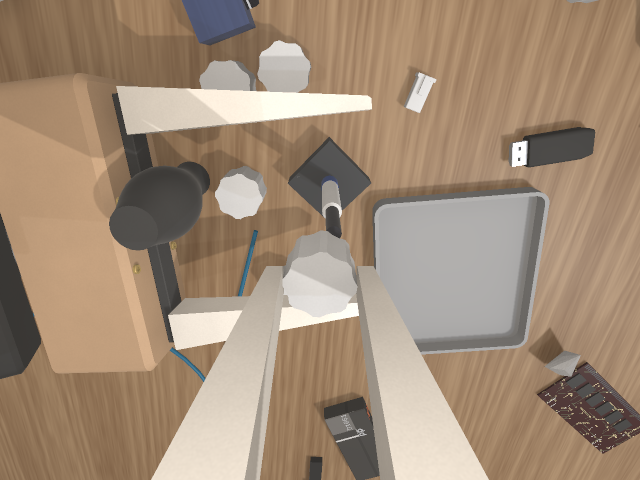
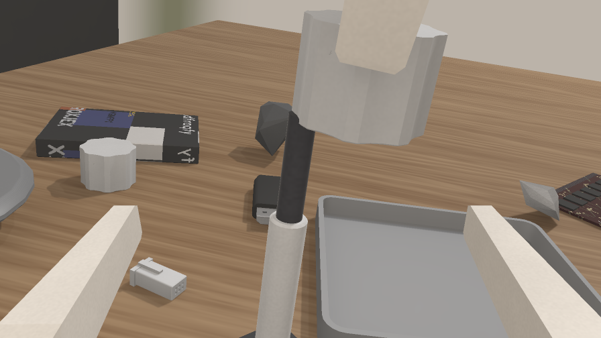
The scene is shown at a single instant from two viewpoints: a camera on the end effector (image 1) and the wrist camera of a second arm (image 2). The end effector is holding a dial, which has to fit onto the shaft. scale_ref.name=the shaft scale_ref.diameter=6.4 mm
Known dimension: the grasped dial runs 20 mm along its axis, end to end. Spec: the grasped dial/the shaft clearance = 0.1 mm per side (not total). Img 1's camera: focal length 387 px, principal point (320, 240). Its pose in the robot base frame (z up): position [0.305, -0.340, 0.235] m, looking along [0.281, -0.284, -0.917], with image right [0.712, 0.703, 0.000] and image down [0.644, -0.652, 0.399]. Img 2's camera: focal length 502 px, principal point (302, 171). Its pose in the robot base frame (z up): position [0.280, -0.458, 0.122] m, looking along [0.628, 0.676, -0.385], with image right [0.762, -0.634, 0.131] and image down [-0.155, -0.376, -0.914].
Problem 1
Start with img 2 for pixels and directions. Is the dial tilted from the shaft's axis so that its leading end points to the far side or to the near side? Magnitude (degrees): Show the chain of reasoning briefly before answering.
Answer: If it were straight, the dial would be seen about 74° from end-on
It's seen about 73° from end-on
Its rear end leans 74 - 73 = 1° to the near side, so its leading end points to the far side
=> 1 deg to the far side
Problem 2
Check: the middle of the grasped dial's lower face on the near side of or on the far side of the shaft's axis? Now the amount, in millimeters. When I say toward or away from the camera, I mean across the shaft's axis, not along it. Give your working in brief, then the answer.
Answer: Img 2: leading end at (356, 121), shaft at (303, 114)
Img 1: leading end at (320, 261), shaft at (333, 233)
Let g be the gap along the axis, d the offset away from img 2's camera, and s the offset to the right in img 2
s ≈ 11.5 mm
In img 2 it looks 0.0 mm out along the axis: 0.96 g + 0.28 d - 0.02 s = 0.0
In img 1 it looks -6.3 mm across the axis (right is positive): 1.0 d - 0.09 s = -6.3
Solving: g = 1.8 mm, d = -5.3 mm
=> 5.3 mm to the near side
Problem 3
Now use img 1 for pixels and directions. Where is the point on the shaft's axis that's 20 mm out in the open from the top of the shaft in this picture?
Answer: (335, 255)
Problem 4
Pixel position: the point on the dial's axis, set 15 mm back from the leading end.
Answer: (320, 279)
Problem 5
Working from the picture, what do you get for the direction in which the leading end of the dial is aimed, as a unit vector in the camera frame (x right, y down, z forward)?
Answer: [0.02, -0.40, 0.92]
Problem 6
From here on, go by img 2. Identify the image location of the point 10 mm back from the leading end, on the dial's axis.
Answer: (365, 74)
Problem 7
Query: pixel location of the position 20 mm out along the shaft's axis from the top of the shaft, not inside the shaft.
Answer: (316, 20)
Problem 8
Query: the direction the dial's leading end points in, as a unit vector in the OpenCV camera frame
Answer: [-0.13, 0.90, 0.41]
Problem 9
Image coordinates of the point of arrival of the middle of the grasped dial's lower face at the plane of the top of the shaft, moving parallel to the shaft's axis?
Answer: (355, 129)
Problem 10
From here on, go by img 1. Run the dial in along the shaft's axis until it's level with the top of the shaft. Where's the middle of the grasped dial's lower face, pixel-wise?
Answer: (320, 259)
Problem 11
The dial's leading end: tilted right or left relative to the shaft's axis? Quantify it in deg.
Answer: 1 deg right
